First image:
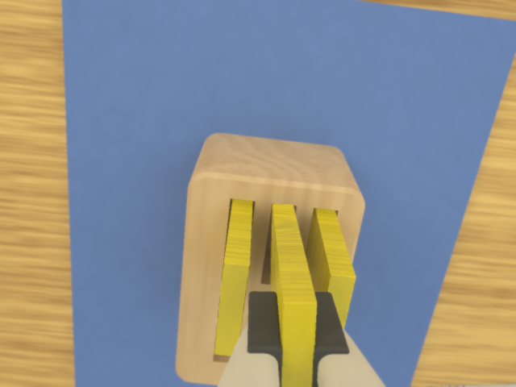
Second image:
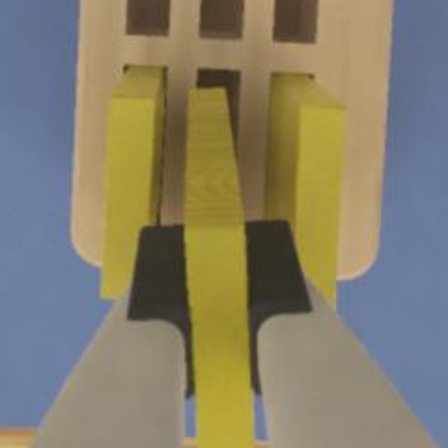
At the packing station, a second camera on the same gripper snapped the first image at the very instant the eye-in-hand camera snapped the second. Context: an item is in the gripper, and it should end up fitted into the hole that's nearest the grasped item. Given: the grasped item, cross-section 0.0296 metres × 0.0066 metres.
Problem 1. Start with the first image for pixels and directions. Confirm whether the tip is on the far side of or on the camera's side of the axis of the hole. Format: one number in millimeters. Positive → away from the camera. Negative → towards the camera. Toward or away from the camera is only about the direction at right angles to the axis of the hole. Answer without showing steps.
-1.9
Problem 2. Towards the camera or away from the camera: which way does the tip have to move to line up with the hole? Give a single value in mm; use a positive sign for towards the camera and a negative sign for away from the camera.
-1.9
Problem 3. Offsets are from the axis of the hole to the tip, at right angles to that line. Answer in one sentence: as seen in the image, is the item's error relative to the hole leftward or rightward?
Its error is rightward.
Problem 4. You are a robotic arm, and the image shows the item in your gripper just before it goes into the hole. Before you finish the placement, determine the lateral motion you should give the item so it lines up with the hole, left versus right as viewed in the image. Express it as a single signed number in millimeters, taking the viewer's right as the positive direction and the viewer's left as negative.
-1.1 mm
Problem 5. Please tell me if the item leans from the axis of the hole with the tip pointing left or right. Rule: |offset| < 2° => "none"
none
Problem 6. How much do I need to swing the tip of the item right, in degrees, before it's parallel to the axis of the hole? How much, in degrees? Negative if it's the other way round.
1
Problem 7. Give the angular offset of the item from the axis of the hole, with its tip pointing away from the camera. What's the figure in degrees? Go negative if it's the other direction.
7
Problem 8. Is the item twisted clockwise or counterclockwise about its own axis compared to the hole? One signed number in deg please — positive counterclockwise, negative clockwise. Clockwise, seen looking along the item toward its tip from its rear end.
6
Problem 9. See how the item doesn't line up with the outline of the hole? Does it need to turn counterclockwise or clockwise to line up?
clockwise
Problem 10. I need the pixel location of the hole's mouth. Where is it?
(278, 246)
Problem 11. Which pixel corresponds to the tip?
(281, 246)
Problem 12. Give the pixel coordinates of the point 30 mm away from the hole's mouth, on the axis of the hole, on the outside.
(281, 299)
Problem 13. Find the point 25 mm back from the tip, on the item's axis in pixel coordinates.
(285, 281)
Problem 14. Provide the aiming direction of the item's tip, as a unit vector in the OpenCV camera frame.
[0.00, -0.28, 0.96]
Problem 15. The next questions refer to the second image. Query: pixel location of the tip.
(211, 166)
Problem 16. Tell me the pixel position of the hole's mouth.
(214, 152)
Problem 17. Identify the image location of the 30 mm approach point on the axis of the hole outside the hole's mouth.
(220, 190)
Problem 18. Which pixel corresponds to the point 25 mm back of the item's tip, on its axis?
(214, 220)
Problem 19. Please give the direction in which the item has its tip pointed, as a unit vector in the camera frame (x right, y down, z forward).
[0.02, -0.17, 0.99]
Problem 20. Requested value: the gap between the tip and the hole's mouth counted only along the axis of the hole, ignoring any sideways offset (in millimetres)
3.6 mm
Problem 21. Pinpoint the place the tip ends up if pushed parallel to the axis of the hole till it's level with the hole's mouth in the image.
(210, 162)
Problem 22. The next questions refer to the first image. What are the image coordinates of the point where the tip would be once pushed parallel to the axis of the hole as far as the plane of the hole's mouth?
(280, 241)
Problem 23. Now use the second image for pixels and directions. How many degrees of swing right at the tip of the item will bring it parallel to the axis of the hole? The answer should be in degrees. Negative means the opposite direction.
0
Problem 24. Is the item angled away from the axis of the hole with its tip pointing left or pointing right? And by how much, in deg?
0°
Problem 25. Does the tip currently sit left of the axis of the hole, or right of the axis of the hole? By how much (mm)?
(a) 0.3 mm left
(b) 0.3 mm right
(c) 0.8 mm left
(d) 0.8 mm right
c
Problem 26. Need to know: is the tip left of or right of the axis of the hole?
left
